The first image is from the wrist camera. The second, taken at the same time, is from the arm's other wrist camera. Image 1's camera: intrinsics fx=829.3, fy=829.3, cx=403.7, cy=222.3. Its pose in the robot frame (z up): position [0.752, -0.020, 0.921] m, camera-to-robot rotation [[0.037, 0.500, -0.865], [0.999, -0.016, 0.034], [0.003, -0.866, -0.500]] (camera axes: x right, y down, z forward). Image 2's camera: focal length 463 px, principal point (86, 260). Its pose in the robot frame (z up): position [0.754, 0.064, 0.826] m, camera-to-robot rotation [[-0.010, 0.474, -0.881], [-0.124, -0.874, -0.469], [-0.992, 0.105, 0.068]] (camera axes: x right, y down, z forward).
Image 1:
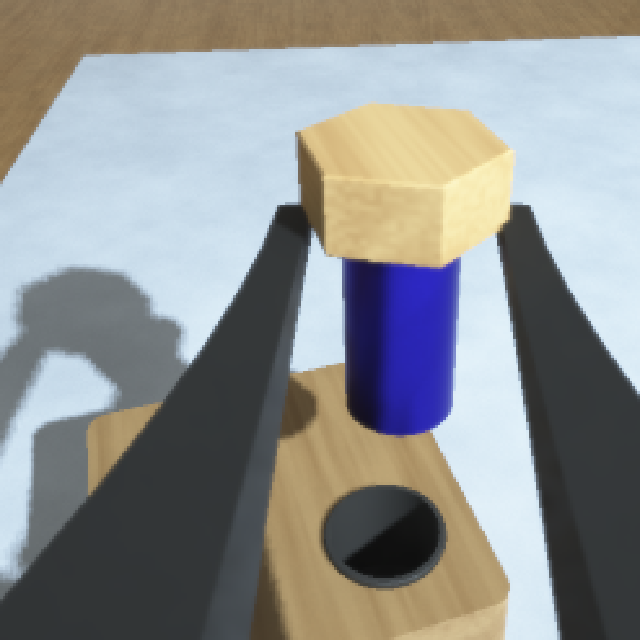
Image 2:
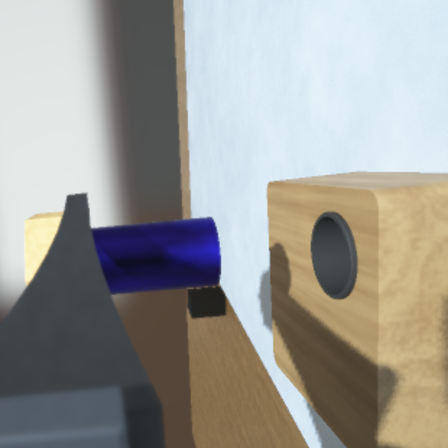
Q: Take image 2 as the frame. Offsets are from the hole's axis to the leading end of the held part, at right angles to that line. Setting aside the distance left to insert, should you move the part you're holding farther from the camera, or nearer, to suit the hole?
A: Nearer

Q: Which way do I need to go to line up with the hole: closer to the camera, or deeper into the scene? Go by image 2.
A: Closer to the camera.

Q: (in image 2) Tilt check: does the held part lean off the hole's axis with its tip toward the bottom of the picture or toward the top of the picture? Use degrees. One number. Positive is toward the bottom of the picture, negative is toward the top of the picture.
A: 1.0

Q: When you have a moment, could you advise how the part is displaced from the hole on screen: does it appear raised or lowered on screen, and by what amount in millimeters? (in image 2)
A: Raised, 6 mm

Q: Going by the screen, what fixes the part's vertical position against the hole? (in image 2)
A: Bring it lower
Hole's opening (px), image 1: (385, 530)
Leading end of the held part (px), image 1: (399, 397)
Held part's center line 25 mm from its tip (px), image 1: (400, 306)
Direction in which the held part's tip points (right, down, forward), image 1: [-0.01, 0.87, 0.49]
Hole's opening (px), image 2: (329, 255)
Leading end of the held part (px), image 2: (213, 251)
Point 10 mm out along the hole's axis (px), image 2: (299, 258)
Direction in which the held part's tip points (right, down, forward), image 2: [0.99, -0.09, -0.08]
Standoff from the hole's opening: 0.038 m
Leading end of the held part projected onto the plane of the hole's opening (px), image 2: (323, 239)
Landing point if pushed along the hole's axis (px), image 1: (399, 513)
